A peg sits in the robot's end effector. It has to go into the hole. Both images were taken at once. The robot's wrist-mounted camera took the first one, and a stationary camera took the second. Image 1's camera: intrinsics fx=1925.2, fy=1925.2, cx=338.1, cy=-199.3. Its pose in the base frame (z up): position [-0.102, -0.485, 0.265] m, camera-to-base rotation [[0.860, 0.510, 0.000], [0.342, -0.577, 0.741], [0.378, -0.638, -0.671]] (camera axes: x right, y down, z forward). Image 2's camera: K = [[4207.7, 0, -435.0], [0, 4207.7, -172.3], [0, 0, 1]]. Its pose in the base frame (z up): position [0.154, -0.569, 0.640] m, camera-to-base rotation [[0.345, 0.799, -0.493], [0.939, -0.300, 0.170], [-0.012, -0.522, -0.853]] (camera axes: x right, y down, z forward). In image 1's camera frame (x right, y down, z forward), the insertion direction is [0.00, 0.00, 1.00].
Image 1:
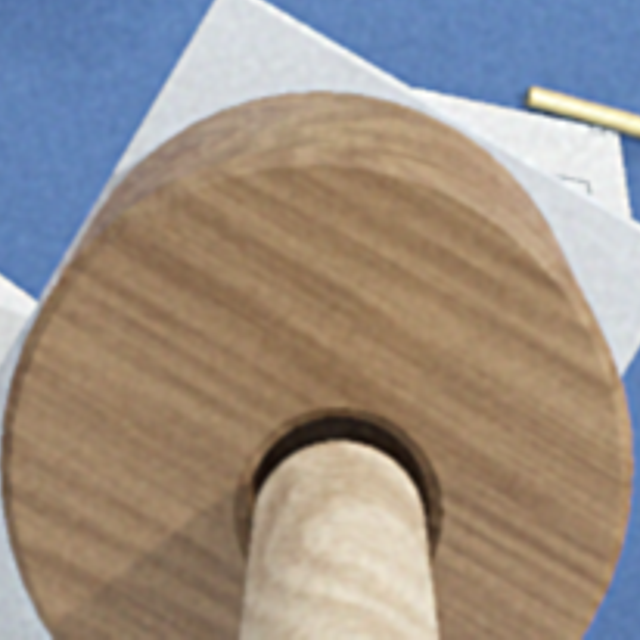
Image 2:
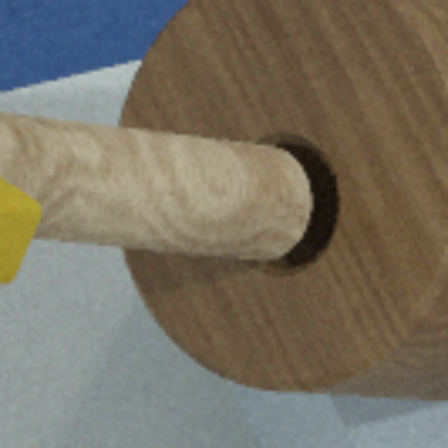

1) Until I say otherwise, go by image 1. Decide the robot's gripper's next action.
It's lined up and straight, so push it straight in.
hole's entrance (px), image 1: (338, 512)
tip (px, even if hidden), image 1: (338, 520)
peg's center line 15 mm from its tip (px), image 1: (338, 583)
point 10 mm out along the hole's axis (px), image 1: (338, 551)
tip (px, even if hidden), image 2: (271, 203)
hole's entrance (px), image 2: (280, 204)
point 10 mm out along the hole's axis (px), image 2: (239, 200)
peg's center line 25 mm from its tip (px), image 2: (166, 192)
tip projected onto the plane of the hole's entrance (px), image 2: (280, 204)
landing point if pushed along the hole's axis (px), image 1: (338, 512)
